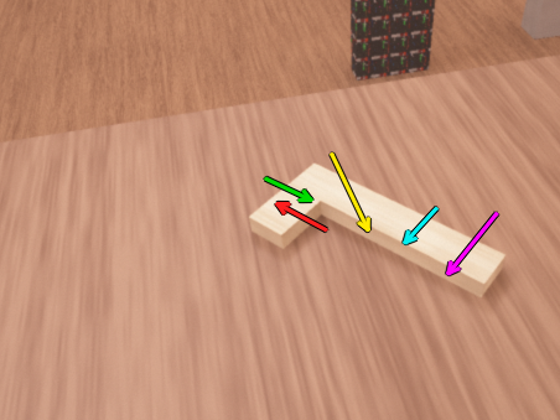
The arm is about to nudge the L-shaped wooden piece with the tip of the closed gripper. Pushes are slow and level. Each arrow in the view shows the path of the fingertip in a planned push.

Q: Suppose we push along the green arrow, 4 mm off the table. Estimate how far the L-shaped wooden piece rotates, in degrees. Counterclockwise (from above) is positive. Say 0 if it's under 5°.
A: 0

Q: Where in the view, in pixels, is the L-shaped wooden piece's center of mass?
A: (368, 222)
